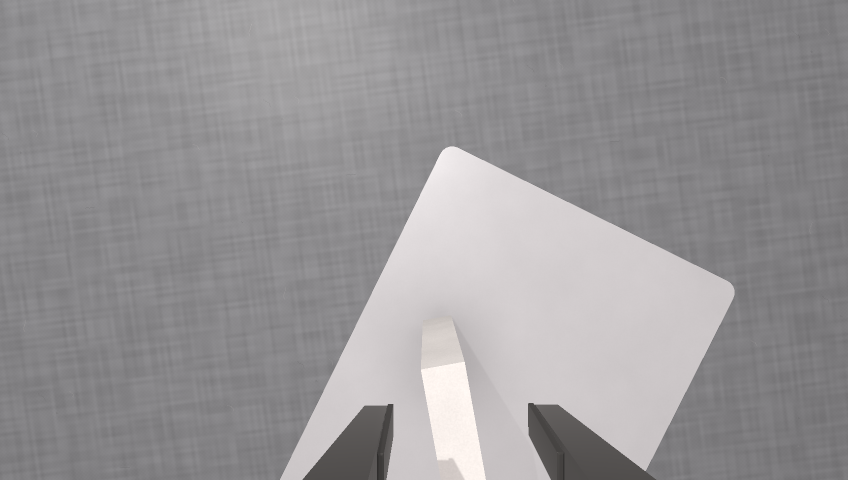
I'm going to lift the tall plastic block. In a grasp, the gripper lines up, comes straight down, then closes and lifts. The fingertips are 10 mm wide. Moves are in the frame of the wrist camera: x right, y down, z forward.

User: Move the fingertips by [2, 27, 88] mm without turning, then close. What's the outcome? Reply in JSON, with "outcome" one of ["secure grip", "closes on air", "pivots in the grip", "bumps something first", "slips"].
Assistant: {"outcome": "secure grip"}

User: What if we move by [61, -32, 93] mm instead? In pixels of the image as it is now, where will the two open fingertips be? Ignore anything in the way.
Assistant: [529, 286] and [612, 285]

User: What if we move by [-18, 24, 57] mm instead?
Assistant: [359, 427] and [457, 426]

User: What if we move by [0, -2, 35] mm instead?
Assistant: [399, 380] and [508, 380]

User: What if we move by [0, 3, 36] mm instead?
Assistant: [399, 392] and [507, 392]

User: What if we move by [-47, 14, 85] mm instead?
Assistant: [306, 384] and [391, 383]

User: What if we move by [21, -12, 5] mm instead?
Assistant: [461, 376] and [591, 375]

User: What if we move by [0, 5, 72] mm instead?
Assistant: [403, 372] and [494, 371]
